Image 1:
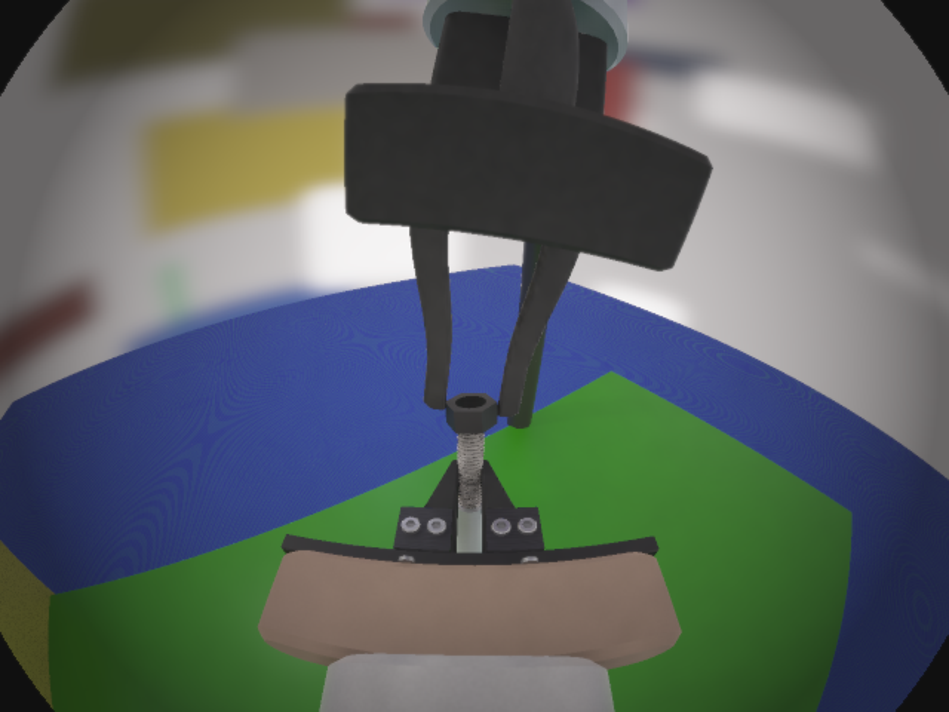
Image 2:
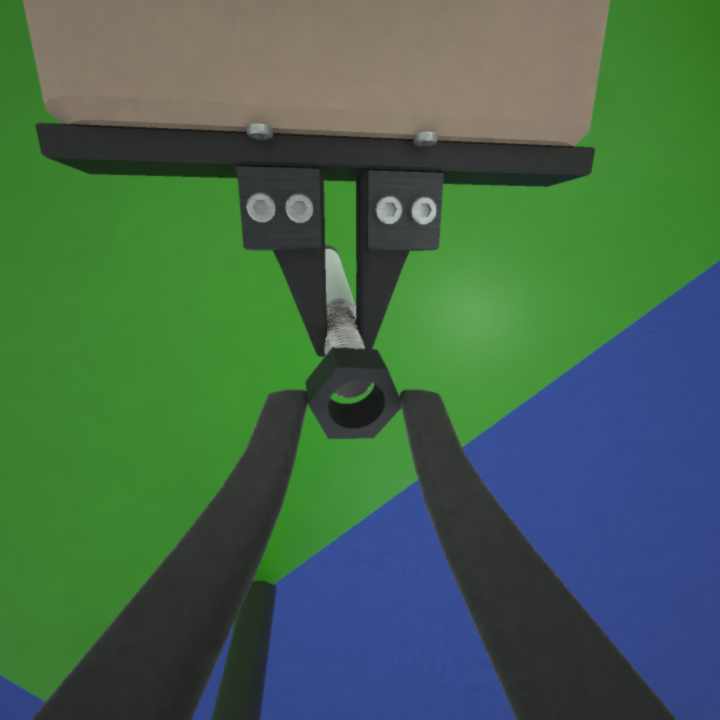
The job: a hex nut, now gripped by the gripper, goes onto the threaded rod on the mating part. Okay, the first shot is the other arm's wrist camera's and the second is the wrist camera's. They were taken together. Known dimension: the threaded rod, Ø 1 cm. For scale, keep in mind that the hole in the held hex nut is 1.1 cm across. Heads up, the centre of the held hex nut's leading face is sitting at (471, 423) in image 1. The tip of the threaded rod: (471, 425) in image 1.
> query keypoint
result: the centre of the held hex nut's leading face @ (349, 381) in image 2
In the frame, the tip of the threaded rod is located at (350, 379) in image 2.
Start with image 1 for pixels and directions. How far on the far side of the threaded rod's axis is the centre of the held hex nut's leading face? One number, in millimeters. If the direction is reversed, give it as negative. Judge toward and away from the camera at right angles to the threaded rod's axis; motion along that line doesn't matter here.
0
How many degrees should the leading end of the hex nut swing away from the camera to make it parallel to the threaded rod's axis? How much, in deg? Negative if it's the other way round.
0
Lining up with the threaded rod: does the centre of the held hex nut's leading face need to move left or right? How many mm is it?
0 mm
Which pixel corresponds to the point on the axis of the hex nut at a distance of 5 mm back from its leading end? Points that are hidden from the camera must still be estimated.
(471, 410)
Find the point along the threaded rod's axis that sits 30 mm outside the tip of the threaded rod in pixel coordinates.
(472, 343)
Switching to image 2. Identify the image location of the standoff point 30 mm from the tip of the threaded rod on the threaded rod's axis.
(372, 493)
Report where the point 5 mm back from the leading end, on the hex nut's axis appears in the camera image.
(353, 395)
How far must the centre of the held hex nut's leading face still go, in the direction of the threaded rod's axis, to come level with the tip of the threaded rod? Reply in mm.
1 mm
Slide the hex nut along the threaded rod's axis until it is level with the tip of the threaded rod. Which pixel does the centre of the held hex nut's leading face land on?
(349, 380)
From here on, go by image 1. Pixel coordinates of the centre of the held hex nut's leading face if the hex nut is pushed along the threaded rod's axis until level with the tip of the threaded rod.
(471, 425)
